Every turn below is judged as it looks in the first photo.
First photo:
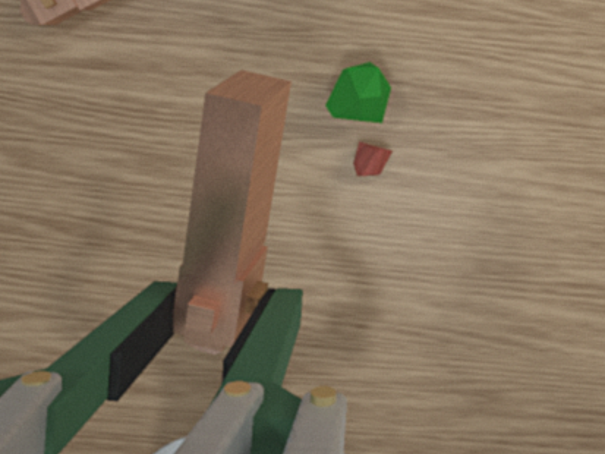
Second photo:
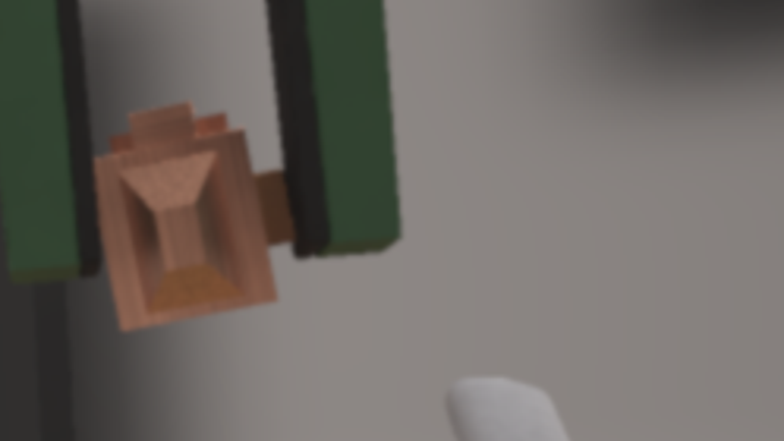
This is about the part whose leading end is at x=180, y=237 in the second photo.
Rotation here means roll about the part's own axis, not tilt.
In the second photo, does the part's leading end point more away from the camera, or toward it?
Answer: toward
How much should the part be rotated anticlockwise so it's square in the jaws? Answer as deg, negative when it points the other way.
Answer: 7
